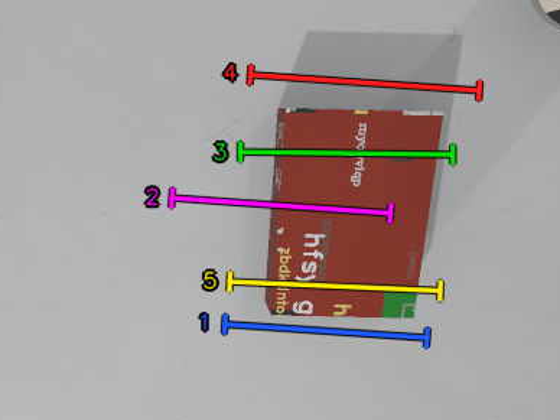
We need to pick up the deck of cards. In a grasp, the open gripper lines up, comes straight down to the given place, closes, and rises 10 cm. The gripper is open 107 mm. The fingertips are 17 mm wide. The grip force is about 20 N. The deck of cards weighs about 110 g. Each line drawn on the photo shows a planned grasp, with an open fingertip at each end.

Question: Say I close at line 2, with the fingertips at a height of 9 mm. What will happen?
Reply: A finger hits the deck of cards on the way in.
